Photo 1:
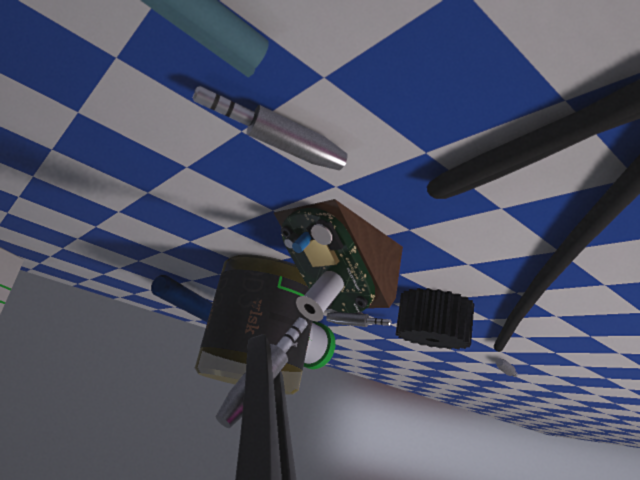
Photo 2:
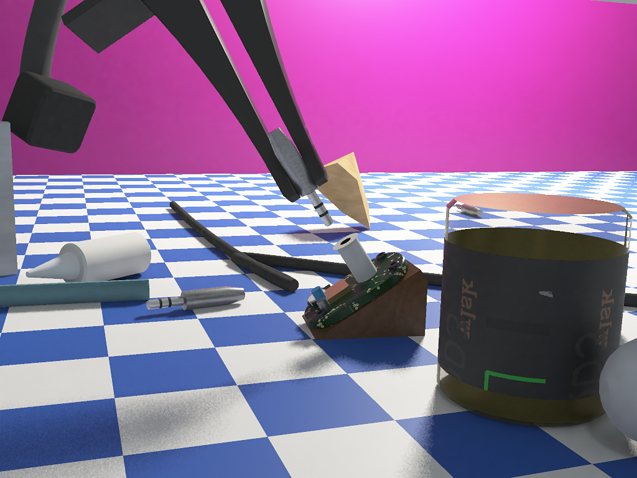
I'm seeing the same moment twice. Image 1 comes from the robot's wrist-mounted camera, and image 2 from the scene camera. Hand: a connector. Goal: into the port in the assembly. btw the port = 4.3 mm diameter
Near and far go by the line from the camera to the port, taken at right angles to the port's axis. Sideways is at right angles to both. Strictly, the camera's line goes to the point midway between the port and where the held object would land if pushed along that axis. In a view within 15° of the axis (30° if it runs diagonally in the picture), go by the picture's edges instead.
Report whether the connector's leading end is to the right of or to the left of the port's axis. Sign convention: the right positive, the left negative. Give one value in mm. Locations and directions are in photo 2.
-1.5
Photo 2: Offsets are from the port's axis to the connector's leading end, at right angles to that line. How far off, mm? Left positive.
1.5 mm
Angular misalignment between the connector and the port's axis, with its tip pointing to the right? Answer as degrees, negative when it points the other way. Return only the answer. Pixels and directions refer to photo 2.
-1
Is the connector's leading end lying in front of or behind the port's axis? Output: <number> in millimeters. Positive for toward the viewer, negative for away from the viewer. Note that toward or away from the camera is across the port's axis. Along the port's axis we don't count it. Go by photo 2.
-3.3
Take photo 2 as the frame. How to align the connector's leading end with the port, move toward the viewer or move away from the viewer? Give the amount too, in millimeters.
3.3 mm toward
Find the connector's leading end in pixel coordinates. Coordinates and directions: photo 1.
(303, 320)
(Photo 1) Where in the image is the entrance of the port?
(309, 308)
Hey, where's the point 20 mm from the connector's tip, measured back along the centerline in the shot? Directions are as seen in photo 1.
(265, 369)
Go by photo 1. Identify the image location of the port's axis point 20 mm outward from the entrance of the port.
(273, 352)
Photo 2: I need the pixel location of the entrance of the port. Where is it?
(345, 241)
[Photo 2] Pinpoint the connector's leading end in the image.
(330, 224)
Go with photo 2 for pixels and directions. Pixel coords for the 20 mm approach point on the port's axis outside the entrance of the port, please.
(315, 193)
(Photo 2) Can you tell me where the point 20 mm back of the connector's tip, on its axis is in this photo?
(300, 176)
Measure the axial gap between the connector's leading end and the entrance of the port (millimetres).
7.3
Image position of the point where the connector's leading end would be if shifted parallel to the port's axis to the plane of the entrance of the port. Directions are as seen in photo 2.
(340, 241)
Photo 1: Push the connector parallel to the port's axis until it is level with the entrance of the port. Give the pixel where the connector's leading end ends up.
(315, 305)
